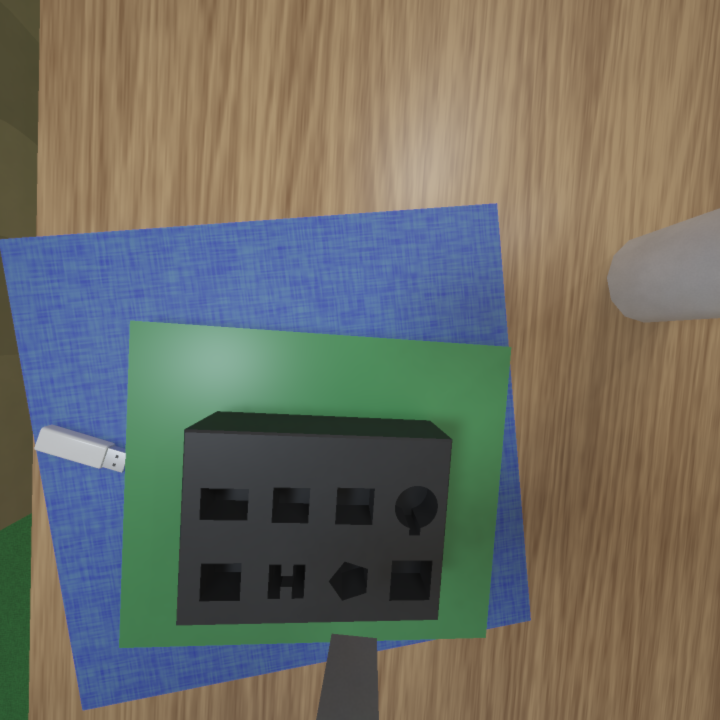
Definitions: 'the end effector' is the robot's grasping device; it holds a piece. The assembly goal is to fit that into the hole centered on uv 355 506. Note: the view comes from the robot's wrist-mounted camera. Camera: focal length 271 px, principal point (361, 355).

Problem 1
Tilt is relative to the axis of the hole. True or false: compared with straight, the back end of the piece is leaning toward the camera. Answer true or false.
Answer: true
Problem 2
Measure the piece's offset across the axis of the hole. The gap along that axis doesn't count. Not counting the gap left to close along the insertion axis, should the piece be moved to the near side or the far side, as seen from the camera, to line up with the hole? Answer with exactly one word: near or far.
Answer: near
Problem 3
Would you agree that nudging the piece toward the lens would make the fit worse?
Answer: No
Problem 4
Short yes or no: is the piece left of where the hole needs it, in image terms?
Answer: Yes
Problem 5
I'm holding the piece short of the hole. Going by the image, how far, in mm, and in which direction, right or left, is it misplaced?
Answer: 5 mm, left
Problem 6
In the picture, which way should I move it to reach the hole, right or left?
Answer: right
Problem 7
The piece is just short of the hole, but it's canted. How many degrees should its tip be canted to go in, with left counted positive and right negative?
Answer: +6°
